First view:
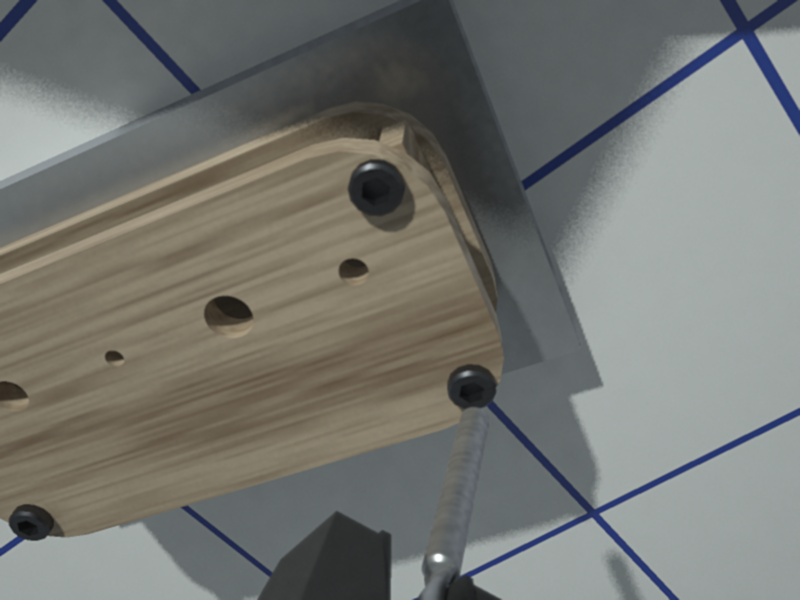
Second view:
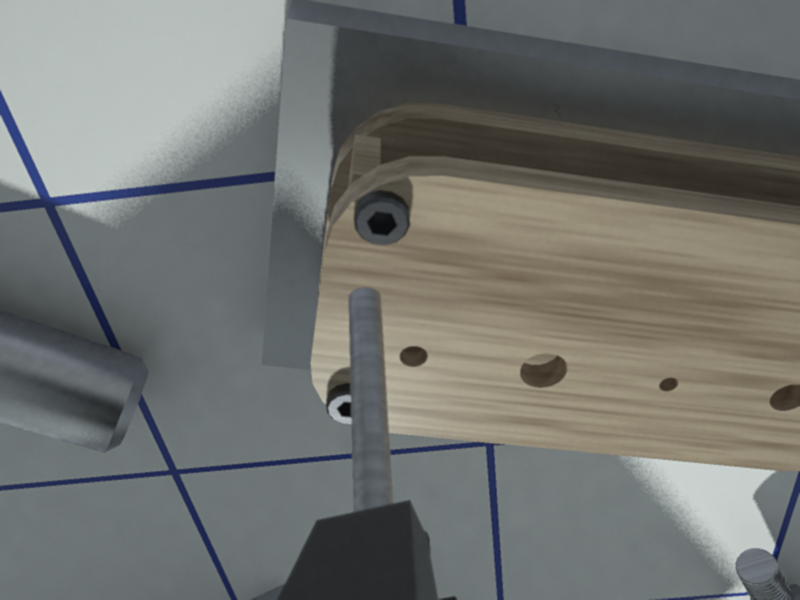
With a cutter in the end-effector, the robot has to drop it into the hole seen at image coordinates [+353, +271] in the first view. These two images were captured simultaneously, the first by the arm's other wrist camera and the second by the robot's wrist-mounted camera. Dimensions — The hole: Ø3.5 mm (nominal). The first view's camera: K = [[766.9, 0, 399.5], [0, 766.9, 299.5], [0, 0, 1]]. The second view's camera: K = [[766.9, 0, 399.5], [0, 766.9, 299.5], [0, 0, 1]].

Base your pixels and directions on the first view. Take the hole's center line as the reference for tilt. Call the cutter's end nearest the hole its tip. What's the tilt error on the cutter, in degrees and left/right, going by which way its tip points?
9° right
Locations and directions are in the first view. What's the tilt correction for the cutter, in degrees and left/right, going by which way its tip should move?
9° left
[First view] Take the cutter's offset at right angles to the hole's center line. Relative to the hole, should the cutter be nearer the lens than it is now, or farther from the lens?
Nearer
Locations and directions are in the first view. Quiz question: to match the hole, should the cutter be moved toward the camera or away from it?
Toward it
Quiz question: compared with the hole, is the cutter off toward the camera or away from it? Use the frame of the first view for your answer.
Away from it
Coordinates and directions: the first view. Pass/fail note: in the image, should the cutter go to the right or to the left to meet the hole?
To the left
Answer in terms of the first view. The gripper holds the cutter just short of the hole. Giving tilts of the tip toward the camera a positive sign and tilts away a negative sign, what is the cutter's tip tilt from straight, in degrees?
-8°
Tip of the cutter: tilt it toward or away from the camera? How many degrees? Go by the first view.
Toward, 8°
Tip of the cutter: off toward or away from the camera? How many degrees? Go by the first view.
Away, 8°
